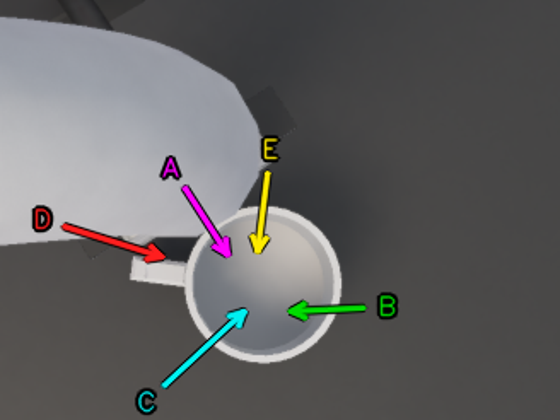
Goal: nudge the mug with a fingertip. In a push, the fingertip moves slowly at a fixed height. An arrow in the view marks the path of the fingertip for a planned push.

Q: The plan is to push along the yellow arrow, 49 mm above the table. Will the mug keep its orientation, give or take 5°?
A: Yes
